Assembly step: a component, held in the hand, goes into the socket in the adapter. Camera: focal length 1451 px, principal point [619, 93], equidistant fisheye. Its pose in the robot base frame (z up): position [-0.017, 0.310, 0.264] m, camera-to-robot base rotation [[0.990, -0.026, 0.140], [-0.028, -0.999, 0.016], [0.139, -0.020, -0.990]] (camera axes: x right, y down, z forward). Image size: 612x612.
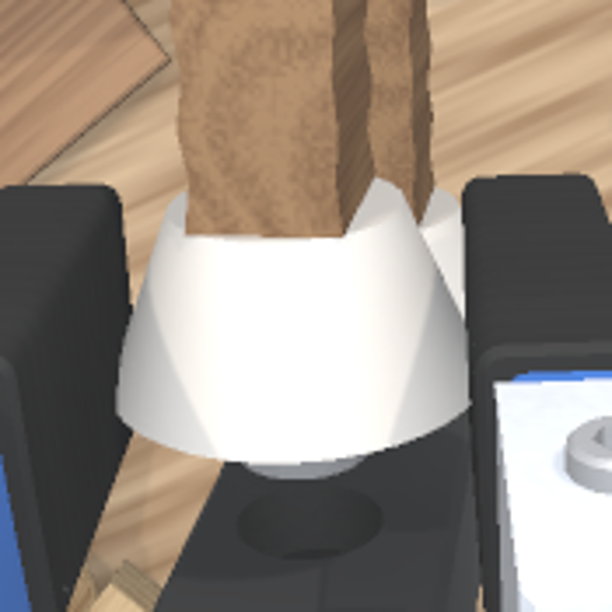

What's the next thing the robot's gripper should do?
It's lined up and straight, so guide it straight in.

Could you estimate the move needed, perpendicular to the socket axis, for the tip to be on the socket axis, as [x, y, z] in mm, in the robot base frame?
[0.0, -0.1, 0.2]

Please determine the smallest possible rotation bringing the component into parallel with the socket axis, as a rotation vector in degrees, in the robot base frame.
[0, 0, 0]
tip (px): [303, 447]
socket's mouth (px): [309, 520]
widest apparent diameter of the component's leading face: 132 px
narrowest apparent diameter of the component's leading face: 61 px
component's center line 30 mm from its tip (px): [277, 63]
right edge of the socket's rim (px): [383, 515]
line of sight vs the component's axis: 63 degrees
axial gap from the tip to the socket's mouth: 6 mm
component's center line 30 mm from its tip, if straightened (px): [278, 63]
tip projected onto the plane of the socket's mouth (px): [310, 519]
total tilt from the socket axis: 0 degrees
